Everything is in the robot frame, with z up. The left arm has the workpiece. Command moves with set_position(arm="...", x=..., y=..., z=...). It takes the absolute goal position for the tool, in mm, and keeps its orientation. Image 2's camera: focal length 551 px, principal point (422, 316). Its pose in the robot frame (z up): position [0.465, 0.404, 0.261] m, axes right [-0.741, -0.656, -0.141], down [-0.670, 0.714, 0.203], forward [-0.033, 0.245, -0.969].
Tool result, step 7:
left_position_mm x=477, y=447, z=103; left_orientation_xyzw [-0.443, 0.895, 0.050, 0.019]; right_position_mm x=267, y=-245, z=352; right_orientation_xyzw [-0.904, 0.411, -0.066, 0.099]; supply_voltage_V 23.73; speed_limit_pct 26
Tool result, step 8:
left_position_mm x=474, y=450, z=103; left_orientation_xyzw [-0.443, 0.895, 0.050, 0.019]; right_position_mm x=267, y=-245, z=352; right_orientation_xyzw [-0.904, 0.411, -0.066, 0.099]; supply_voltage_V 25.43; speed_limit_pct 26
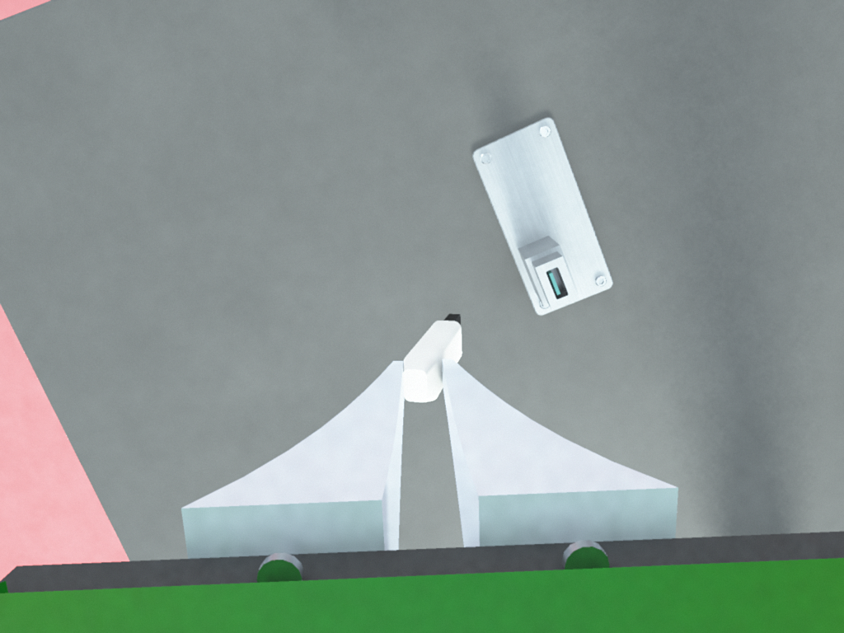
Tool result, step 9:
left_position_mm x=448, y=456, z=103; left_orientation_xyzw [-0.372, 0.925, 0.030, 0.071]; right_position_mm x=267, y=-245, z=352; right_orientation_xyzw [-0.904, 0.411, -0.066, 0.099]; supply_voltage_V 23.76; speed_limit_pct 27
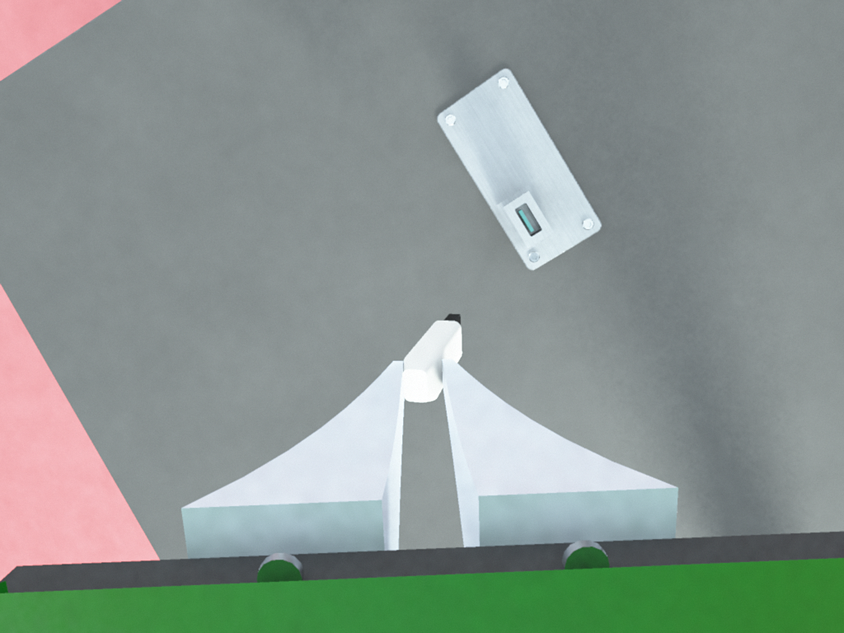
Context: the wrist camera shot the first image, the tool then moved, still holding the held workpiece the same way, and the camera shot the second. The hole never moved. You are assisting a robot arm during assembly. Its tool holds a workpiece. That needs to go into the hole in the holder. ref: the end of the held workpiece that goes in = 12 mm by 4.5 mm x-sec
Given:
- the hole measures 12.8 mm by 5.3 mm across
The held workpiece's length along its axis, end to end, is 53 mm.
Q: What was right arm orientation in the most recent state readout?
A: [-0.904, 0.411, -0.066, 0.099]
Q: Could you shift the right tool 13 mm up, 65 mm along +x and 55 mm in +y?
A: set_position(arm="right", x=332, y=-190, z=365)
